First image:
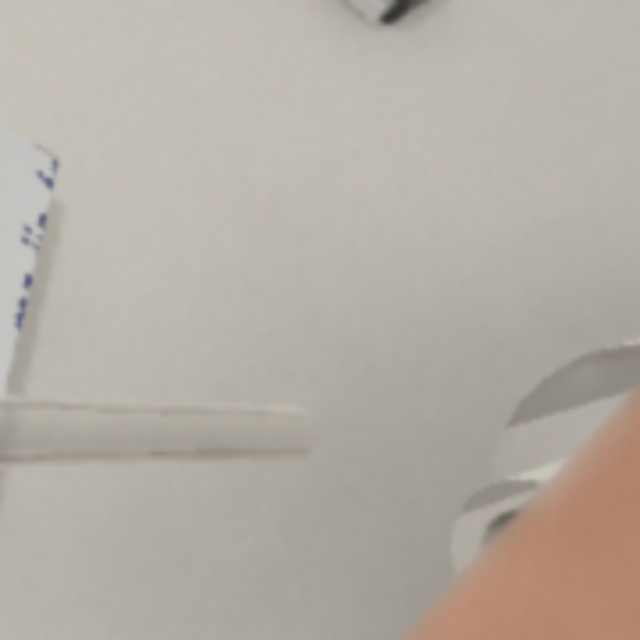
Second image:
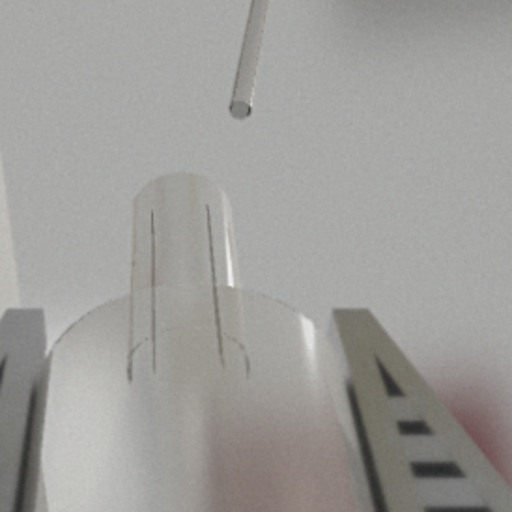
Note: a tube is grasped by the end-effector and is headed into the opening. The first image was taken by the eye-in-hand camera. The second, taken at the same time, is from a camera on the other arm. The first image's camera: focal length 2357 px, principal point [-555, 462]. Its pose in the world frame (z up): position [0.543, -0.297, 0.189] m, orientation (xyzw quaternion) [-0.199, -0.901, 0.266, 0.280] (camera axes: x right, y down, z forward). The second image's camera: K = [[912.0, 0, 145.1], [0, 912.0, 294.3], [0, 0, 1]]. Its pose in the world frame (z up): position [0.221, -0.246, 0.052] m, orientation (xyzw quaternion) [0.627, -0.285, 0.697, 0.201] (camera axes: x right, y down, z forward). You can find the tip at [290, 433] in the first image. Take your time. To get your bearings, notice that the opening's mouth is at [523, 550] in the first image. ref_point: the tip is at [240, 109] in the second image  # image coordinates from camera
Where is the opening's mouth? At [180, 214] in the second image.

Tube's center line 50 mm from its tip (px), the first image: [24, 432]
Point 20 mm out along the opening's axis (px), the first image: [439, 584]
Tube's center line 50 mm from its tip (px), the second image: [259, 6]
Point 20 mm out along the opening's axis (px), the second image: [176, 140]
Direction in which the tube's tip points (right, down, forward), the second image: [-0.17, 0.63, -0.75]
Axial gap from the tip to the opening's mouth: 51.0 mm
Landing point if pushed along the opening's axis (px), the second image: [266, 279]
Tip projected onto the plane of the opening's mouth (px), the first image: [532, 369]
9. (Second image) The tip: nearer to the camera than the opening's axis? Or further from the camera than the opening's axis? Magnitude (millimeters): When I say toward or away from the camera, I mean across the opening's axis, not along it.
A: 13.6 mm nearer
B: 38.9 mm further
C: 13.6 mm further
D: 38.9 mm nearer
C
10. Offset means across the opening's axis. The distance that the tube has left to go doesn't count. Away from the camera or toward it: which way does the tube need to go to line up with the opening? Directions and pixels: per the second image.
toward
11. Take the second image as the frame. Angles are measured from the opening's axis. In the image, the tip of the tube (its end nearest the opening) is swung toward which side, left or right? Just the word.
left
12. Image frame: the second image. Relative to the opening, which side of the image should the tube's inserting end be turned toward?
Right
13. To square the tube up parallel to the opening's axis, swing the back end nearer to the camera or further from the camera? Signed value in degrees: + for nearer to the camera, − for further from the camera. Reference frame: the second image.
2
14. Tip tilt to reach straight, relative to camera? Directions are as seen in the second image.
2° away from the camera.
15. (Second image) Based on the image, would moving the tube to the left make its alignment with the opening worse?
No
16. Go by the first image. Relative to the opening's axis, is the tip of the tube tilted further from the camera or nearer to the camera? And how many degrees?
Further, 9°
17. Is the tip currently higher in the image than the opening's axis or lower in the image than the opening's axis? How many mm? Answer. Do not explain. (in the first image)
Higher, 16.2 mm
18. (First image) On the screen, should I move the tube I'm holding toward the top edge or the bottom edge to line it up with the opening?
bottom
